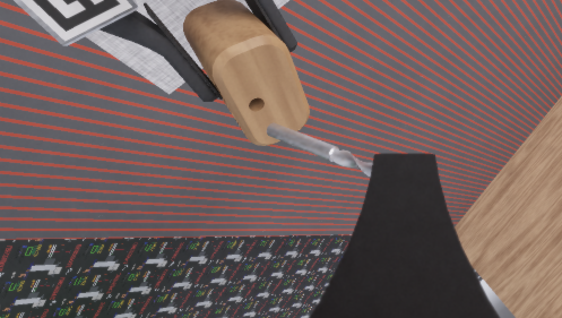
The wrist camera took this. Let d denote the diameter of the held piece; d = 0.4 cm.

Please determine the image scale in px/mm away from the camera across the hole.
2.8
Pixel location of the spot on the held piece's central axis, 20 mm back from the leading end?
(324, 150)
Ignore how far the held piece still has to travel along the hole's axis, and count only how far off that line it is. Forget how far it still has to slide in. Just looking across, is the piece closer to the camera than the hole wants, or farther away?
farther away
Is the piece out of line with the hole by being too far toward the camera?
No
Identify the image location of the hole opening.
(256, 104)
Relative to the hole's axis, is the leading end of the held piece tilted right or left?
left
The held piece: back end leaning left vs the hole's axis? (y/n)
no
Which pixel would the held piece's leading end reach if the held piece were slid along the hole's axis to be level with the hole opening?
(255, 108)
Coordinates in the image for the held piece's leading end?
(271, 129)
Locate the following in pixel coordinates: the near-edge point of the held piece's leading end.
(268, 124)
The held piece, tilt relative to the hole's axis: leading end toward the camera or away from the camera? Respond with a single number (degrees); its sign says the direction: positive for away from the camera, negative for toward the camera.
1
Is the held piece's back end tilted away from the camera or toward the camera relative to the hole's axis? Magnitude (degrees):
1° toward
